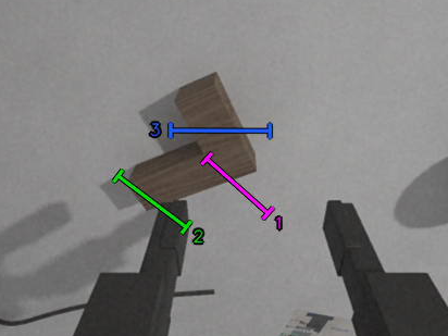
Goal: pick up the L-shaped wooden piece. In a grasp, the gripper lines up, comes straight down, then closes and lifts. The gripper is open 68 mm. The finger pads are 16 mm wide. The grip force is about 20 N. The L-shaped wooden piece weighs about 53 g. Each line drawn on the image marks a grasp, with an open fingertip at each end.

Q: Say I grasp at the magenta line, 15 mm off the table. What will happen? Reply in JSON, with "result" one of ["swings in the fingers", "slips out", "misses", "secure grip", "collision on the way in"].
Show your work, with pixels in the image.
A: Open fingertips: (206, 158) and (267, 213)
Way in: a finger hits the L-shaped wooden piece at (207, 152).
Answer: {"result": "collision on the way in"}
